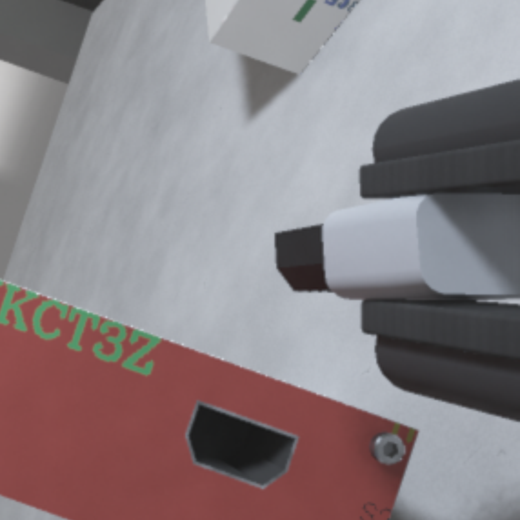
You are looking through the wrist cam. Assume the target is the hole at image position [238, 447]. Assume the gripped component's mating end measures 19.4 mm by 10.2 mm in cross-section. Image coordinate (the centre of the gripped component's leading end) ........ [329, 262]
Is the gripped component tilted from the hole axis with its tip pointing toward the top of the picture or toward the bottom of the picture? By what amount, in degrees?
Down, 6°
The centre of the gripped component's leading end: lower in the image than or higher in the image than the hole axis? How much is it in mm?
Higher, 37.3 mm
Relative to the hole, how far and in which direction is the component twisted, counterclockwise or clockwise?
It's twisted 19° counterclockwise.
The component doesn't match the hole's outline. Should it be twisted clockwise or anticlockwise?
clockwise
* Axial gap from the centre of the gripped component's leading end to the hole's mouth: 20.2 mm
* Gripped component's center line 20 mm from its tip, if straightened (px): [411, 265]
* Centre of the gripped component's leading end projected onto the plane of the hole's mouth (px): [269, 260]
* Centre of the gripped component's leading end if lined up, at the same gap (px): [294, 477]
